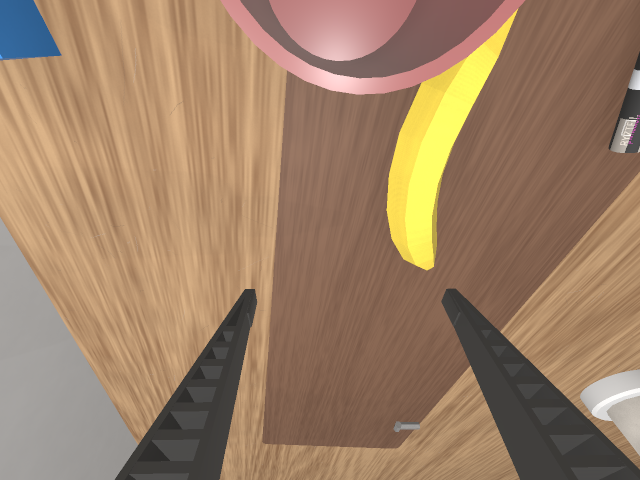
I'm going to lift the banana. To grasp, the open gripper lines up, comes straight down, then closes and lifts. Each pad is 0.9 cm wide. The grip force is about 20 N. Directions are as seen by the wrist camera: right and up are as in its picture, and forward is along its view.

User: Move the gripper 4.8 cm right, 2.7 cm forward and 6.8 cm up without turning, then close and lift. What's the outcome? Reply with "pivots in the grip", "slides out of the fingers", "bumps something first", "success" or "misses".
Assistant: success

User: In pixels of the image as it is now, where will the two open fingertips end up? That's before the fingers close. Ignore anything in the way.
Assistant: (350, 169) and (504, 170)

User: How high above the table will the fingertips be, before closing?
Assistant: 1.1 cm

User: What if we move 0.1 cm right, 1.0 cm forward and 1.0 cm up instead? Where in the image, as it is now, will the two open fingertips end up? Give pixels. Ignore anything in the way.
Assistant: (262, 271) and (437, 271)

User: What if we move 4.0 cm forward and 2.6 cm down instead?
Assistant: (271, 324) and (415, 323)

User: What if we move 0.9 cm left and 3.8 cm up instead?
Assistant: (236, 217) and (424, 218)

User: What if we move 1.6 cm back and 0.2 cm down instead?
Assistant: (247, 308) and (460, 307)

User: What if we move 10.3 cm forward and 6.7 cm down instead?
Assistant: (284, 349) and (389, 348)

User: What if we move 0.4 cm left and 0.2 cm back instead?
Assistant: (246, 296) and (436, 295)

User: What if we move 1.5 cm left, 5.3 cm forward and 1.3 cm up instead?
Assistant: (253, 260) and (386, 260)

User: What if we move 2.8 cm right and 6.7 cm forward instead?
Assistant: (316, 276) and (440, 276)
